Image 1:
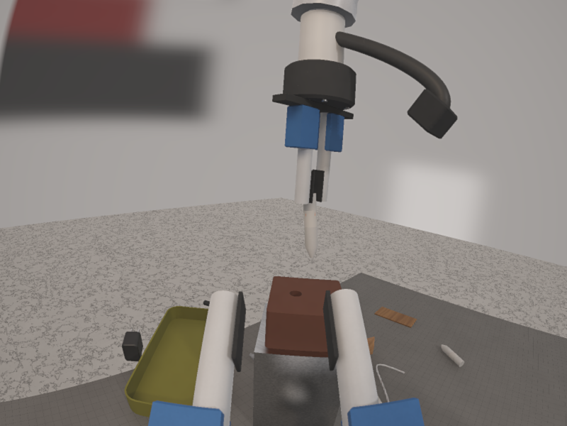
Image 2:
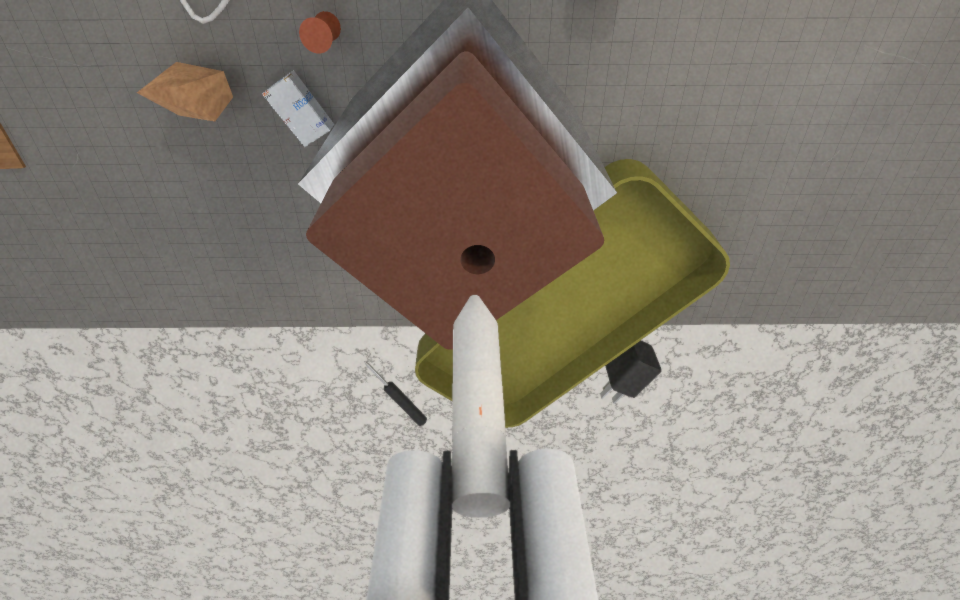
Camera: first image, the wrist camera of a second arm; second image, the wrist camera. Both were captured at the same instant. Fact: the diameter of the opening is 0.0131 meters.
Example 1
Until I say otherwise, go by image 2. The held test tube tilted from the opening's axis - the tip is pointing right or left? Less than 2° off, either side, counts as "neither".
neither
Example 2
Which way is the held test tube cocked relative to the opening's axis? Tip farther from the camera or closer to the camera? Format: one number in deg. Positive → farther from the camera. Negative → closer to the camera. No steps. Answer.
-9
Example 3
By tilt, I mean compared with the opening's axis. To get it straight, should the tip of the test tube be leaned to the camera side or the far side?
Lean it 9° to the far side.
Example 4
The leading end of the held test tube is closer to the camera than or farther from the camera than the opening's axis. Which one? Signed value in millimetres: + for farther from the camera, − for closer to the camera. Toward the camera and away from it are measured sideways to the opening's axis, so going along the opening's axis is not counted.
-15
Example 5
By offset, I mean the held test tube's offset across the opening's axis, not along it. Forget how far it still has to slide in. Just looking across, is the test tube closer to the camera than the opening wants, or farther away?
closer
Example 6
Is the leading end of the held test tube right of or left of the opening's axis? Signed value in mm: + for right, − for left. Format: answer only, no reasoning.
-1
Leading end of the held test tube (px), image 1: [311, 257]
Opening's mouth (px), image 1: [295, 293]
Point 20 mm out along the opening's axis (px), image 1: [297, 276]
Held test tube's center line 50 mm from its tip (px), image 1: [309, 205]
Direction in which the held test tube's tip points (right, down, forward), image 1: [0.05, 0.99, 0.12]
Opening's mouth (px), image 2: [477, 259]
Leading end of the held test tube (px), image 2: [474, 298]
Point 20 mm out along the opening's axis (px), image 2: [478, 291]
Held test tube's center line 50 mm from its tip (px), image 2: [479, 456]
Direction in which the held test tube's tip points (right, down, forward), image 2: [-0.03, -0.72, 0.70]
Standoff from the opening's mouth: 45 mm
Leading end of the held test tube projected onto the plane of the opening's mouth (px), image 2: [474, 224]
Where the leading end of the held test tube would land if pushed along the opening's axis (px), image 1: [307, 298]
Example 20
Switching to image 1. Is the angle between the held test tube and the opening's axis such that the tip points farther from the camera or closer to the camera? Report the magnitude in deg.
Closer, 4°
